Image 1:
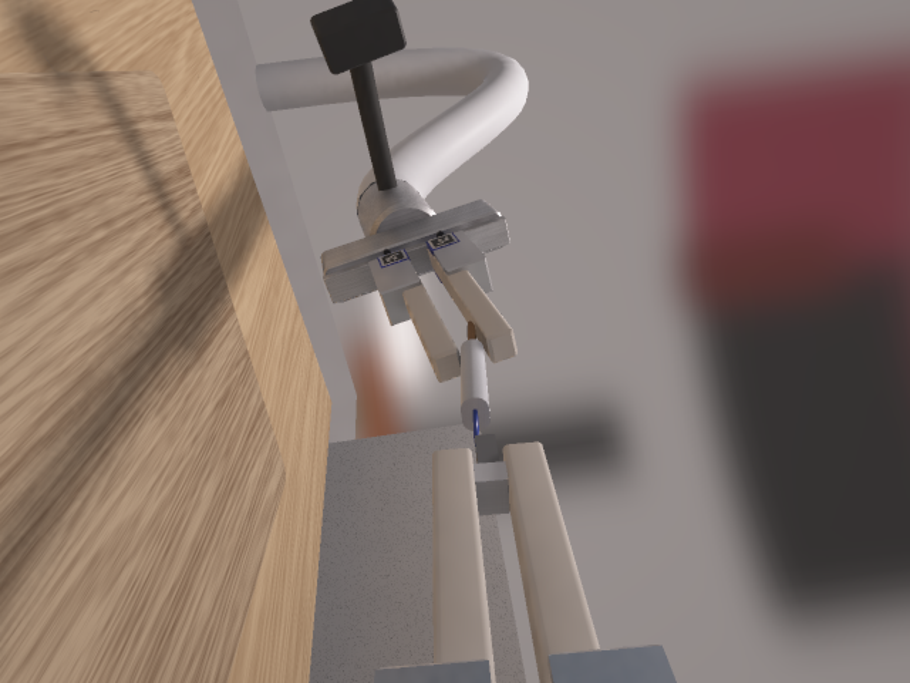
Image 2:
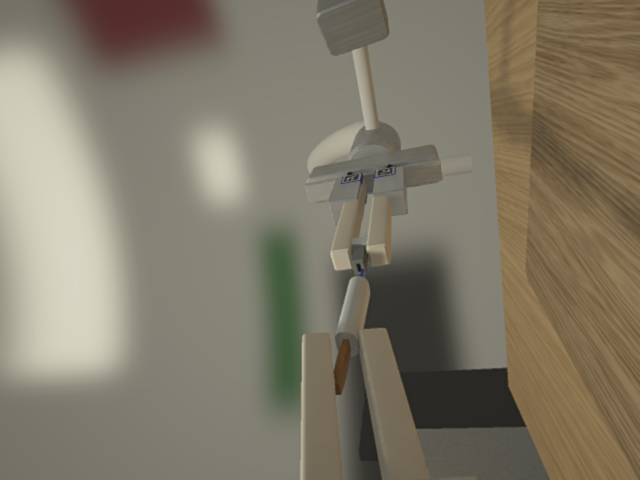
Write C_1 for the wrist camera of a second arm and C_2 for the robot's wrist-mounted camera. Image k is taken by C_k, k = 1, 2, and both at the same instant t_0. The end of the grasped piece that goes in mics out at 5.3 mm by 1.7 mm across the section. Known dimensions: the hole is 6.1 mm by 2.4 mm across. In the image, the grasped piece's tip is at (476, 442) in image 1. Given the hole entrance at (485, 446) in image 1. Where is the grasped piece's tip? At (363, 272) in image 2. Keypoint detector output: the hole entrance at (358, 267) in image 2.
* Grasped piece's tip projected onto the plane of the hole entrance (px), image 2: (363, 268)
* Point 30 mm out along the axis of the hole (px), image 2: (354, 300)
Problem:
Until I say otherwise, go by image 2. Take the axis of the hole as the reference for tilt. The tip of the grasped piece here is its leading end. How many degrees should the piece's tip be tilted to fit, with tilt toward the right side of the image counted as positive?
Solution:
-3°
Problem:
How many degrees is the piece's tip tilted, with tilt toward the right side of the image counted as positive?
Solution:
3°
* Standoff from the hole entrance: 3.9 mm
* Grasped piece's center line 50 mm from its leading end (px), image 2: (349, 332)
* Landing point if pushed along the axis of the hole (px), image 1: (477, 449)
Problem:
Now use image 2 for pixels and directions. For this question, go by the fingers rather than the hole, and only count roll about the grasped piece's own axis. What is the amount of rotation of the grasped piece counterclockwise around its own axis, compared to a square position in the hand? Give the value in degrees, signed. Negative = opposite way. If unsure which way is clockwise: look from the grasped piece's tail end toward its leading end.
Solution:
7
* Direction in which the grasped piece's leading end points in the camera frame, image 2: [0.22, -0.48, 0.85]
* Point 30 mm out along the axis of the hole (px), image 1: (478, 396)
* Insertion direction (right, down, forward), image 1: [0.04, 0.46, -0.89]
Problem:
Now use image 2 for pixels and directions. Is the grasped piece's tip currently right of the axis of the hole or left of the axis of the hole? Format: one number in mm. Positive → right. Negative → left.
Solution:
2.8
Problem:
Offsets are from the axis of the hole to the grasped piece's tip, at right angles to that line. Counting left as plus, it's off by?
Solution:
-2.8 mm
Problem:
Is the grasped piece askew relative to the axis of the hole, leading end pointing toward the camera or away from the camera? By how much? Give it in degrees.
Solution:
Away, 1°
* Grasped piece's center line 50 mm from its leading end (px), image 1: (473, 363)
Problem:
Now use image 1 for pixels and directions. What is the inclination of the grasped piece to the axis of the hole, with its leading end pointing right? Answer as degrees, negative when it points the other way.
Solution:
-3
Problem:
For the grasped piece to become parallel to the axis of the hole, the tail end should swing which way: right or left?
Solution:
Left
